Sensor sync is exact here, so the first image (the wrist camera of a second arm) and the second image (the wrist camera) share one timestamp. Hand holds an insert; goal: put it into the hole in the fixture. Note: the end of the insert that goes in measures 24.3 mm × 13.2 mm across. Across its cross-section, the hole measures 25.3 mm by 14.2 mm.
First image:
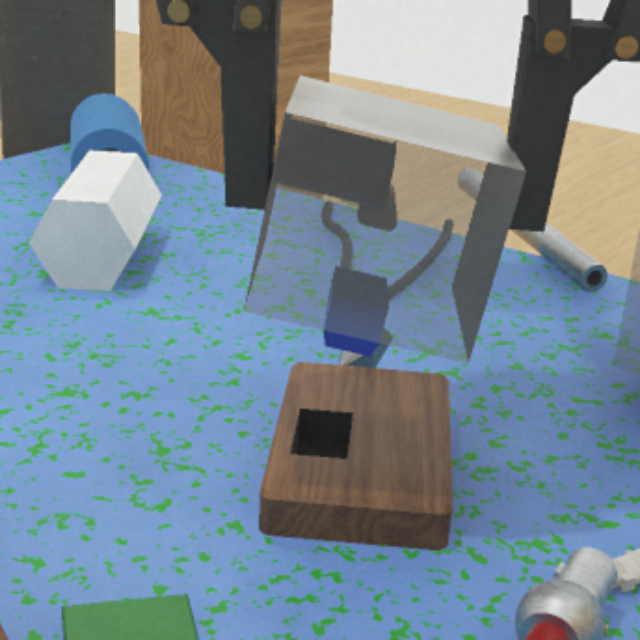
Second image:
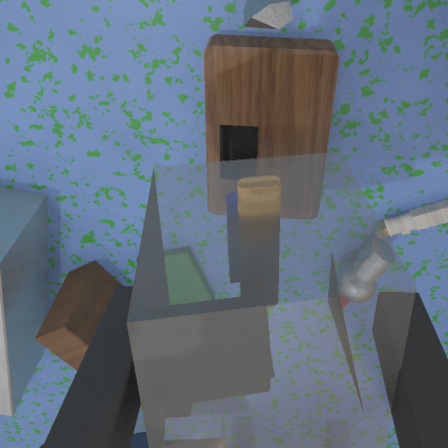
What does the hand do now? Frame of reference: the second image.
Tilt the insert's tail end 9.2 degrees left and 5.1 degrees away from the camera, pivoting on its tip. Roll it 2.1 degrees clockwise, as seen from its tail end. Move the insert 0.0050 m left and 0.0023 m towards the camera. Then guide it straight in.
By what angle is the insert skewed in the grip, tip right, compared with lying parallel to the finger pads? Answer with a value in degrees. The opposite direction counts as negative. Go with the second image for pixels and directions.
-9.1
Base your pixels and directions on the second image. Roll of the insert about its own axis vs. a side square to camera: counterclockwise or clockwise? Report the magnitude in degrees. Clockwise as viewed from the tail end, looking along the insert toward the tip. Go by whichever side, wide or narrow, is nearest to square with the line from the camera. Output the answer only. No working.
6.0 degrees clockwise
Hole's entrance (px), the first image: (322,432)
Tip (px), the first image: (348,337)
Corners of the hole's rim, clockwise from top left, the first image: (299,408), (353,412), (347,459), (289,454)
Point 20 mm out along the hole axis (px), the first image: (327,361)
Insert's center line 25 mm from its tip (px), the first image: (373,237)
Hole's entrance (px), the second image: (238,153)
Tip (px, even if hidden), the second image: (246,217)
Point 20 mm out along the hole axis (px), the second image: (233,192)
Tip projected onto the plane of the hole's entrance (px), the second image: (251,159)
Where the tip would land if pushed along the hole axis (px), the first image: (341,439)
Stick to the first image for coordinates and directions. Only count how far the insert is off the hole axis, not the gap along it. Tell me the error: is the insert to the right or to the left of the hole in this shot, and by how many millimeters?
To the right, 4.8 millimeters
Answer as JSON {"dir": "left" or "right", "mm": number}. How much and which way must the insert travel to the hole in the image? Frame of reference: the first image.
{"dir": "left", "mm": 4.8}
